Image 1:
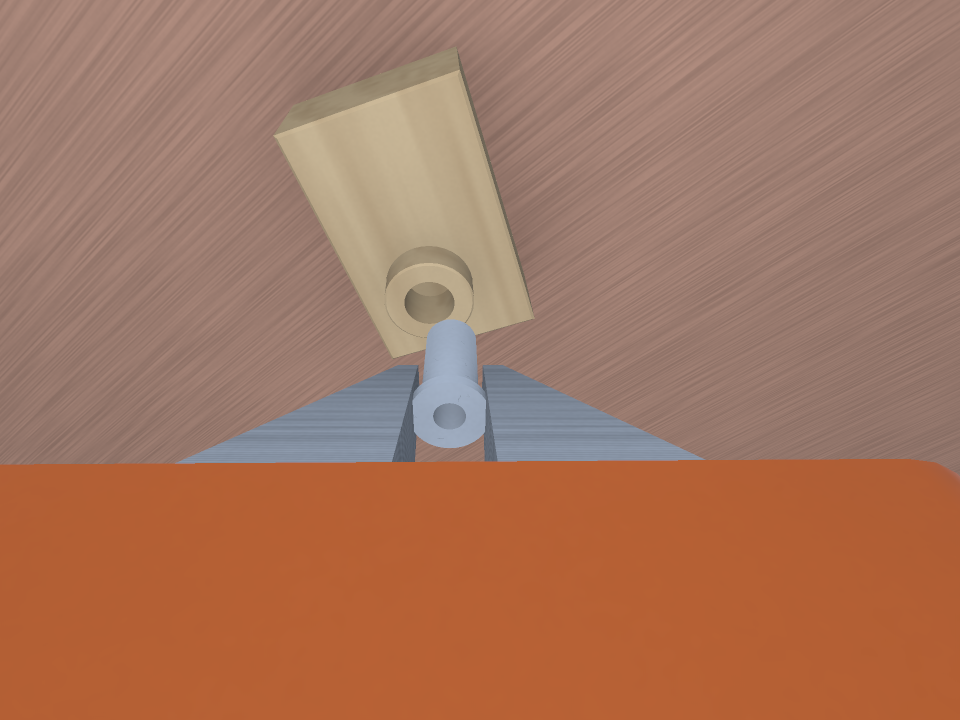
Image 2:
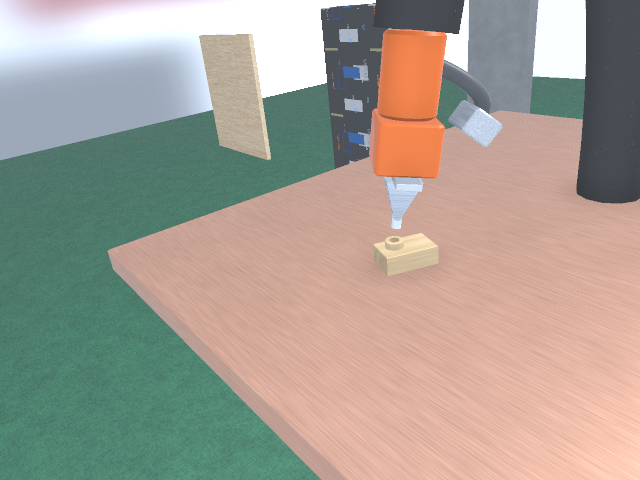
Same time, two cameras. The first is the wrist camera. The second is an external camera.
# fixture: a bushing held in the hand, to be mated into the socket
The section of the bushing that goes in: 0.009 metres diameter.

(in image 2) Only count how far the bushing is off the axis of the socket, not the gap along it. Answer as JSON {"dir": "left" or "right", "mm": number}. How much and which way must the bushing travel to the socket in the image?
{"dir": "left", "mm": 2.4}
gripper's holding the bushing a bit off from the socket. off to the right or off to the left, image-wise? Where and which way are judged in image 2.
to the right
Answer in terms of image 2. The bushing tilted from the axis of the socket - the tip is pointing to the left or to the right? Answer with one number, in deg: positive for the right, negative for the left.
-7.6
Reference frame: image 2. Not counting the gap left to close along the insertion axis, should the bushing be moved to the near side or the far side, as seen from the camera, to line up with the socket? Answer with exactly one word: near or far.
far
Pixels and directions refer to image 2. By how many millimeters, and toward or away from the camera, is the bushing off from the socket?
3.9 mm toward the camera.
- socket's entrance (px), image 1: (429, 303)
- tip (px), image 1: (451, 341)
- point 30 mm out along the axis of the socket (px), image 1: (428, 404)
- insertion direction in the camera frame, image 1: [-0.06, -0.63, 0.77]
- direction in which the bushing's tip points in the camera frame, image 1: [-0.03, -0.52, 0.85]
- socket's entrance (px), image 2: (394, 239)
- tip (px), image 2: (396, 227)
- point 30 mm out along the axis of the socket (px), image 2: (392, 212)
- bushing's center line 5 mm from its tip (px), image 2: (396, 222)
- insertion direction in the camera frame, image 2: [0.10, 0.90, 0.43]
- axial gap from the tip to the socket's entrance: 15.7 mm
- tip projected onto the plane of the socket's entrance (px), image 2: (396, 241)
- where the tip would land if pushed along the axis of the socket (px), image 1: (449, 294)
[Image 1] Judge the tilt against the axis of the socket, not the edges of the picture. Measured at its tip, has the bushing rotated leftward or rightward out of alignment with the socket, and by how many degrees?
Rightward, 2.0°
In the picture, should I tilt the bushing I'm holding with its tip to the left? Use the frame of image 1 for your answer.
Yes
